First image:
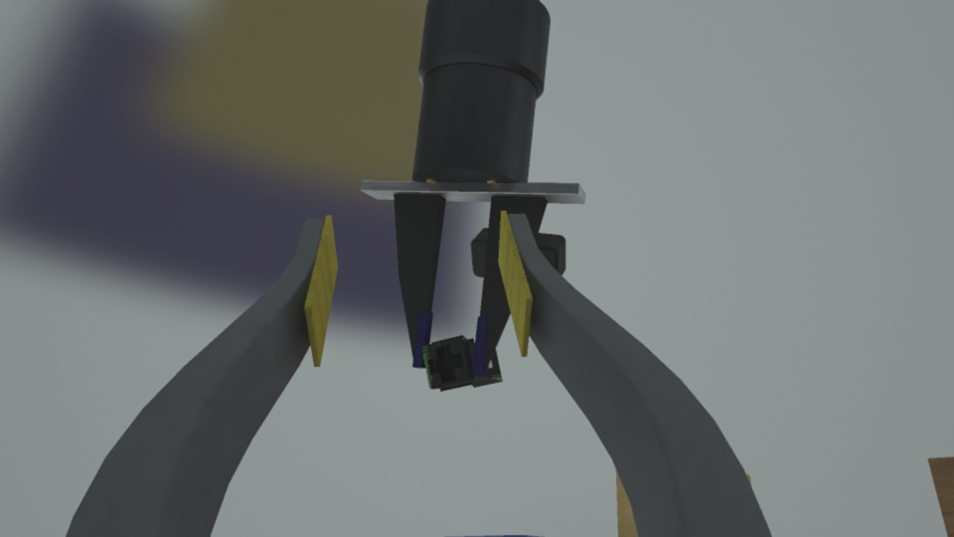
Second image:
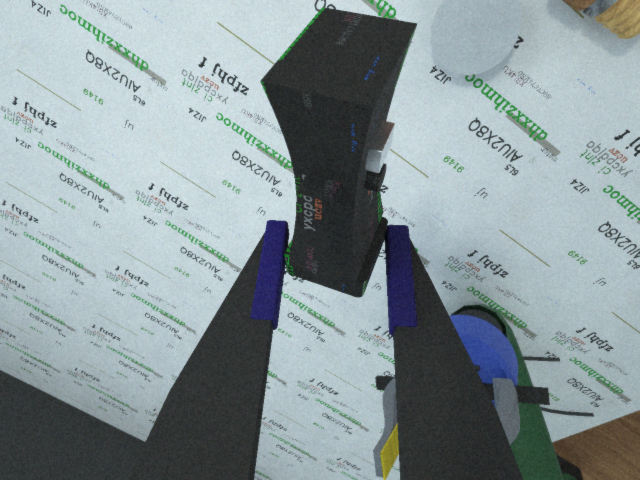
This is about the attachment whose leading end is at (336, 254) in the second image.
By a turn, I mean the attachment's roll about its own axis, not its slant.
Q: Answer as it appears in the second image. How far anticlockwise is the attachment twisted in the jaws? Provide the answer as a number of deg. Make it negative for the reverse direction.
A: -19

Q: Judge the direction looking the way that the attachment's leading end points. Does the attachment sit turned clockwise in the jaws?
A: Yes
